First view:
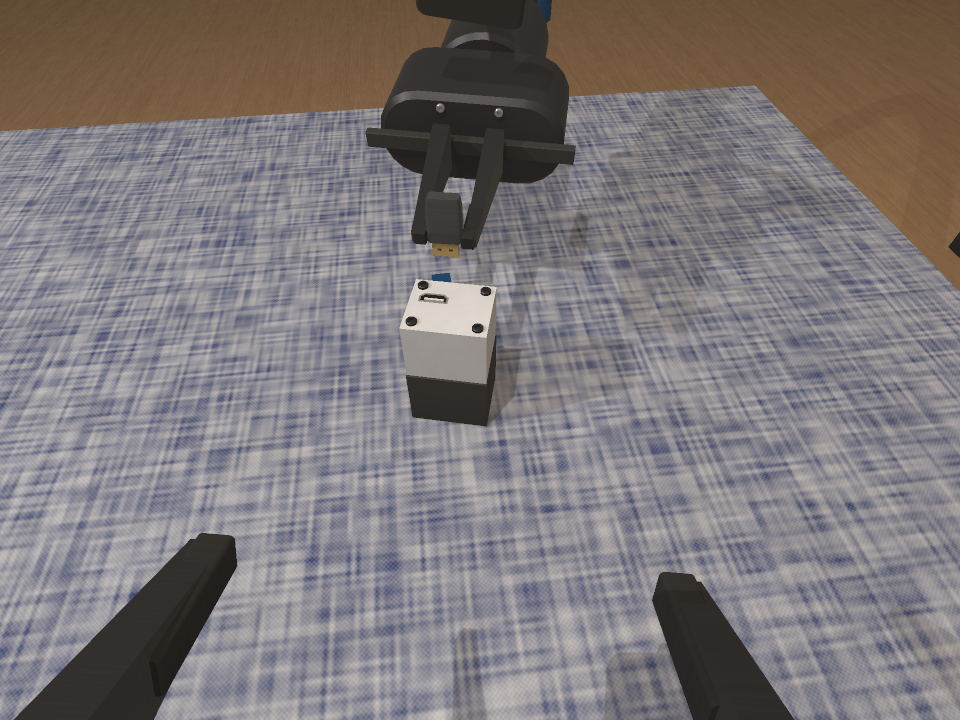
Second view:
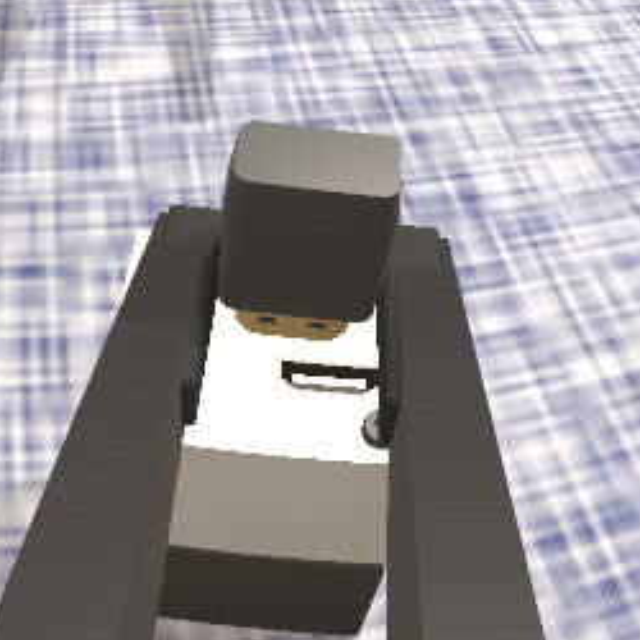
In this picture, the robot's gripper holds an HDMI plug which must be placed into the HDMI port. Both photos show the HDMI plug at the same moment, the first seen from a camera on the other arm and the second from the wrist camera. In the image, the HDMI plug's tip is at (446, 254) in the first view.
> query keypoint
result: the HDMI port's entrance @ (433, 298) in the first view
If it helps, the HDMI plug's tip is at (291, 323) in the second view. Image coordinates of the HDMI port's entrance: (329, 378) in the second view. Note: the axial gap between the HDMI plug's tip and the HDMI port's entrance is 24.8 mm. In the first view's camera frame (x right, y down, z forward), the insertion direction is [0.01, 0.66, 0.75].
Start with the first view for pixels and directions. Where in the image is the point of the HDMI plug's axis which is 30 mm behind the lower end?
(443, 203)

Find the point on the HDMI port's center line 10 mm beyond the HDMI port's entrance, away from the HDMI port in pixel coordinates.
(432, 284)

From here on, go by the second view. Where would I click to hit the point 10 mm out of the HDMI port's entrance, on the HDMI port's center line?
(336, 341)

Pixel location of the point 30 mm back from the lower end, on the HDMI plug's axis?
(315, 181)

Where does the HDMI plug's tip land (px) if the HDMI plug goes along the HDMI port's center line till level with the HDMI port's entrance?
(279, 421)

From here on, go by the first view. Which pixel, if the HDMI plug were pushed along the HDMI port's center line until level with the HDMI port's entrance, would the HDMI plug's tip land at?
(448, 289)

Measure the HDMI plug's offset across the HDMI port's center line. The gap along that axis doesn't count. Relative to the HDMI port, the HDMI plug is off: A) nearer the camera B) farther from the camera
B

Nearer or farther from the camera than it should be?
farther

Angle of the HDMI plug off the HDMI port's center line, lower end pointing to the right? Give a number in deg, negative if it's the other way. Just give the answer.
0

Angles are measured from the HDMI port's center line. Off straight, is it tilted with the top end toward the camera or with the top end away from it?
Top away

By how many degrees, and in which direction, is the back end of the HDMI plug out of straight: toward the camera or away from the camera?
7°, away from the camera

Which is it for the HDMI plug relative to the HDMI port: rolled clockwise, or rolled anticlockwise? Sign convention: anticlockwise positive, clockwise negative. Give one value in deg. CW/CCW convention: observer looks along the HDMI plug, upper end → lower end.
0

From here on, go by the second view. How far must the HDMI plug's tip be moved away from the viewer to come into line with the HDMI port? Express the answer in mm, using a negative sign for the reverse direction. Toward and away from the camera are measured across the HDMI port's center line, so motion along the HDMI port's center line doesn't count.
8.9

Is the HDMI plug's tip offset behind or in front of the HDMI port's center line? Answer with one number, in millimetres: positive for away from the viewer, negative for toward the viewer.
-8.9
